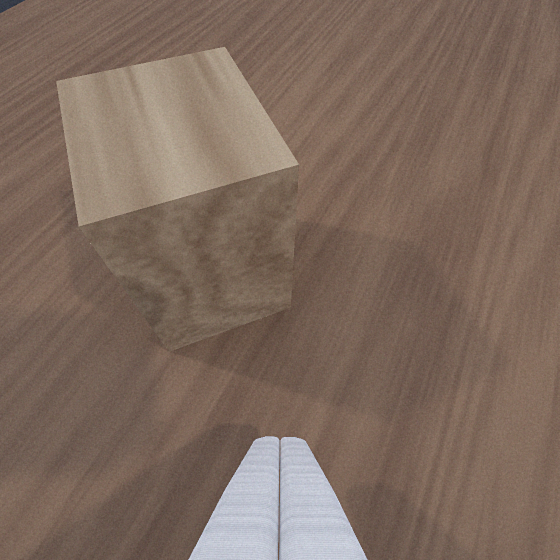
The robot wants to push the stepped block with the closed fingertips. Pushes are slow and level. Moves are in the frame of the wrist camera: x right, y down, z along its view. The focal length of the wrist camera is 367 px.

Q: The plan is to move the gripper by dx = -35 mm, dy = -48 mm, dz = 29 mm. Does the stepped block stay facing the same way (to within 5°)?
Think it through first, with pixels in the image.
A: The push goes from (279, 444) to (174, 260).
In the image, it goes mostly up.
The center of mass is at (188, 201). Projected to the push's height, it's at (191, 212).
The push's line passes left of the center of mass.
Pushing up, left of the center of mass, turns it clockwise.
Answer: No.

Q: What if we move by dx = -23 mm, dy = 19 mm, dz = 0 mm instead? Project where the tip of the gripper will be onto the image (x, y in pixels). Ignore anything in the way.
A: (188, 520)

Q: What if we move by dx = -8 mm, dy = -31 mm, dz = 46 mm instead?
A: (259, 307)

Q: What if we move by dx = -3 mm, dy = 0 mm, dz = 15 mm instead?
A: (268, 422)
